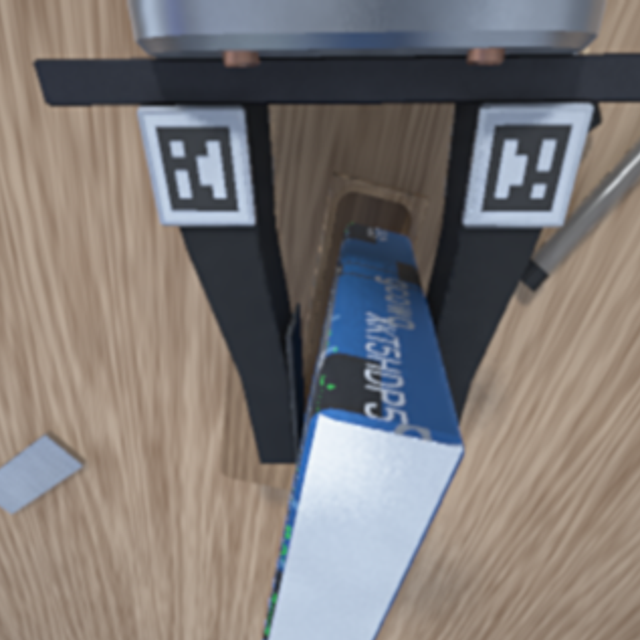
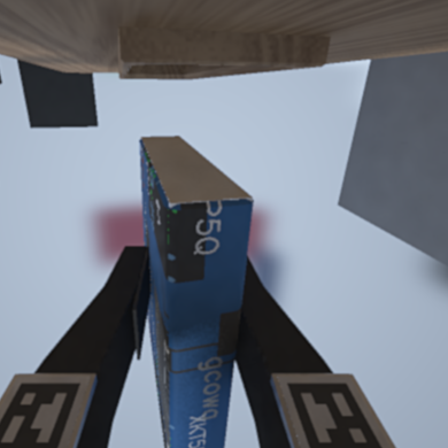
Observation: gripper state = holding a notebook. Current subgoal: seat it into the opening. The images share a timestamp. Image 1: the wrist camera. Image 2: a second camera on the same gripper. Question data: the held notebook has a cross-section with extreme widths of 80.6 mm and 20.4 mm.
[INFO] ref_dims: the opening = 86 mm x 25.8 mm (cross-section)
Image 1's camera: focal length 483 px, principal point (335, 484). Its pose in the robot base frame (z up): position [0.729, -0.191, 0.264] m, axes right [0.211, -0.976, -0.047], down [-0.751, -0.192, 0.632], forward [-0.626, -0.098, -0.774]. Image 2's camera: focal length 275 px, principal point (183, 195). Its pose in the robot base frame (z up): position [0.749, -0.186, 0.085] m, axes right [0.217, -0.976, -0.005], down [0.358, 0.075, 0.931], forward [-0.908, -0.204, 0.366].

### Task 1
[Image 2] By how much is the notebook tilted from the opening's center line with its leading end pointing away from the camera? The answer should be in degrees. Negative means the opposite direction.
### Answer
0
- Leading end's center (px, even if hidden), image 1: (348, 355)
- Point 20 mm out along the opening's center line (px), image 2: (174, 141)
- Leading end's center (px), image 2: (176, 156)

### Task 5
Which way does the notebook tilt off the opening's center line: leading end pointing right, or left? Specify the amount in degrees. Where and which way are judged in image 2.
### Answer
Right, 1°

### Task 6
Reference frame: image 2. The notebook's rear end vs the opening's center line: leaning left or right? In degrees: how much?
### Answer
Left, 1°
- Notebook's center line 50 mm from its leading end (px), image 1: (342, 436)
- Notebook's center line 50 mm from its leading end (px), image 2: (176, 276)
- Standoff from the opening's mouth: 25.2 mm

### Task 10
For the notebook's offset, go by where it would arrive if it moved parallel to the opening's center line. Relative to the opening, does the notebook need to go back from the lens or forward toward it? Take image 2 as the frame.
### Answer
Forward toward the lens, 1.2 mm.

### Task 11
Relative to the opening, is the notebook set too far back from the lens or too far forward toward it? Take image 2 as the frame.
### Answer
Too far back from the lens, 1.2 mm.
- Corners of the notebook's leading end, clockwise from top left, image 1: (349, 222), (410, 238), (348, 451), (303, 442)
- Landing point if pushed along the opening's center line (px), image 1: (350, 327)
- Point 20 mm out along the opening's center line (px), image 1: (347, 345)
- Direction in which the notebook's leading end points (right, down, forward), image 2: [0.01, -0.93, -0.37]
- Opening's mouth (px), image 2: (174, 75)
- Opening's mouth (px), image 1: (348, 324)

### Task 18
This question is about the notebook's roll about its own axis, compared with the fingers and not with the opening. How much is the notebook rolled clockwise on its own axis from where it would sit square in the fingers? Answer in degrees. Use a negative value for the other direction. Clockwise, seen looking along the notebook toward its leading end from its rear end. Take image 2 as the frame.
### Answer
13
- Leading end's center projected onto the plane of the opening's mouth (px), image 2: (176, 76)
